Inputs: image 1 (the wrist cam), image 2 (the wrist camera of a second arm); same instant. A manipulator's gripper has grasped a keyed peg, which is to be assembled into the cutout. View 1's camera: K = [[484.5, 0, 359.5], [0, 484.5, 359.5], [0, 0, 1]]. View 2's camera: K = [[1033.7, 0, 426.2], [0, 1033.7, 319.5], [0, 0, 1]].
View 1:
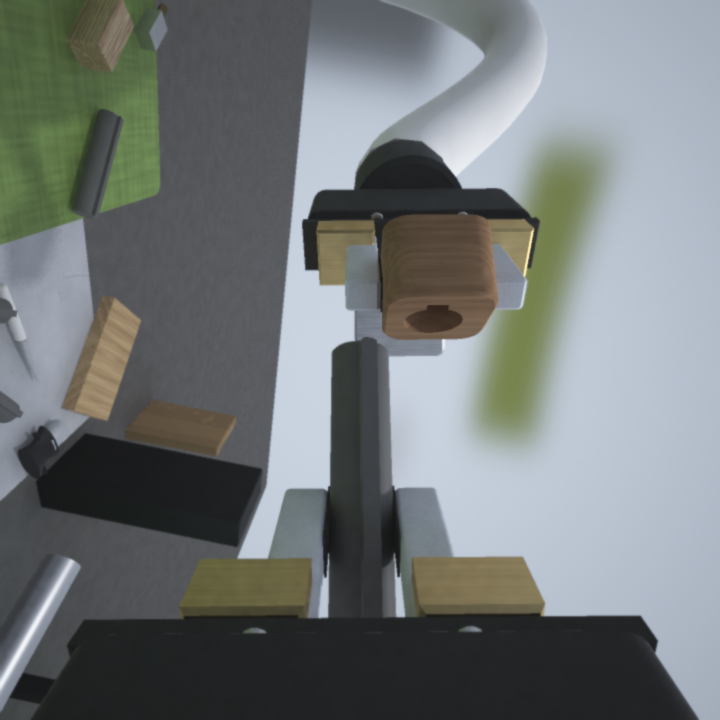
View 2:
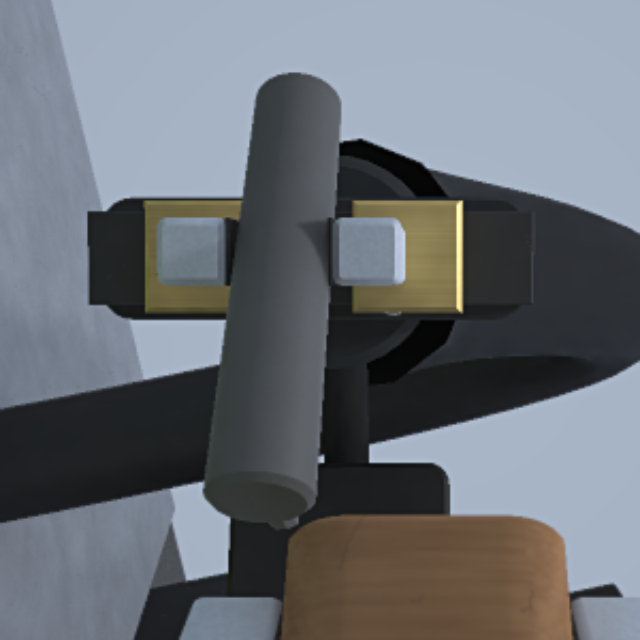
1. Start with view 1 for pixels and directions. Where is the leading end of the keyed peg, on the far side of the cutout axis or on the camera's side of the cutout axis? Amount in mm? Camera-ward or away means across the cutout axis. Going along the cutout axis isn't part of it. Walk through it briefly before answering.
Leading end at (360, 349), cutout at (433, 321)
Gap along the axis ≈ 13.4 mm
Pushed straight in, it lands at (359, 307)
Its miss has a component of 17.5 px towards the camera
Scale that way ≈ 1.38 px/mm
Offset = 17.5 / 1.38 = 12.7 mm
So: Camera's side, 12.7 mm
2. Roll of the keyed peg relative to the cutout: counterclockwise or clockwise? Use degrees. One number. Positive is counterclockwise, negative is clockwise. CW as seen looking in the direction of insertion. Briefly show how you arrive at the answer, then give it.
Across its leading end, its midline runs from (336, 347) to (383, 351)
Matched to the cutout, that would run from (335, 349) to (384, 349)
So it's rolled about 13° clockwise
So: -13
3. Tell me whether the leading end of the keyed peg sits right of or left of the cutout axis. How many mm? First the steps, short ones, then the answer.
Leading end at (360, 349), cutout at (433, 321)
Gap along the axis ≈ 13.4 mm
Pushed straight in, it lands at (359, 307)
Its miss has a component of 72.6 px left
Scale that way ≈ 3.29 px/mm
Offset = 72.6 / 3.29 = 22.1 mm
So: Left, 22.1 mm
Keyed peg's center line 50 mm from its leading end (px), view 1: (361, 536)
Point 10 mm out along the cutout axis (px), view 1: (434, 351)
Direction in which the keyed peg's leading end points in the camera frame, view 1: [-0.01, -0.94, 0.33]
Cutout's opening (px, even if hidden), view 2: (418, 564)
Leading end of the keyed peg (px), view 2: (259, 503)
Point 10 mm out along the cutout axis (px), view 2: (418, 492)
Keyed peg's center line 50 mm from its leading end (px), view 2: (285, 234)
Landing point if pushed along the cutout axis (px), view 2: (250, 593)
